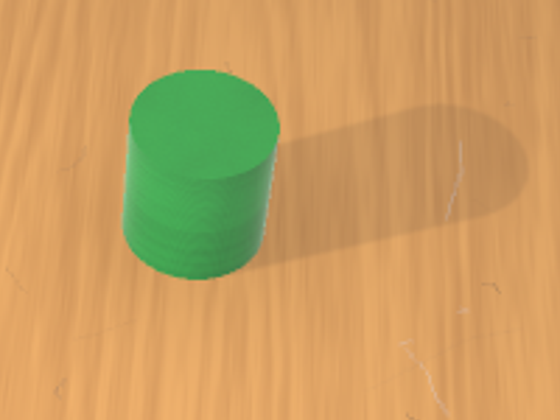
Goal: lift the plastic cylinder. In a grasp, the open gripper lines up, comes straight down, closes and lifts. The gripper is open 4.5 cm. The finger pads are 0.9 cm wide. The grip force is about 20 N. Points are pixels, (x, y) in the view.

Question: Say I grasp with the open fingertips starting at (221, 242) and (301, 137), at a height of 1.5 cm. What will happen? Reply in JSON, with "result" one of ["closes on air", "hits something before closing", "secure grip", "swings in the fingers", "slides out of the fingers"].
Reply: {"result": "hits something before closing"}
